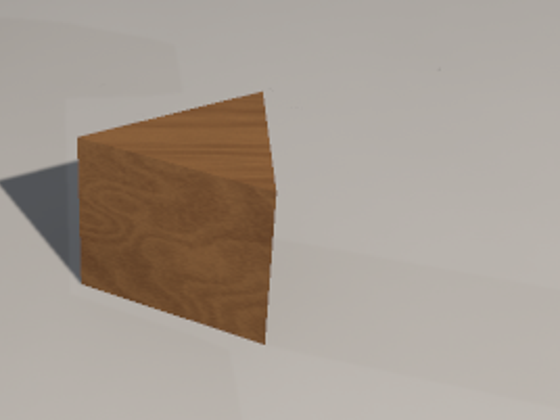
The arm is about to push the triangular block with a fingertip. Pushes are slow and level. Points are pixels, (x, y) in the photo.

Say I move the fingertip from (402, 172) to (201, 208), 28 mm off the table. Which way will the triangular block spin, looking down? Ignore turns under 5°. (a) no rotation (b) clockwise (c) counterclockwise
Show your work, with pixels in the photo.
In the photo, it goes mostly left.
The center of mass is at (202, 214). Projected to the push's height, it's at (203, 179).
The push's line passes below the center of mass.
Pushing left, below the center of mass, turns it clockwise.
Answer: b
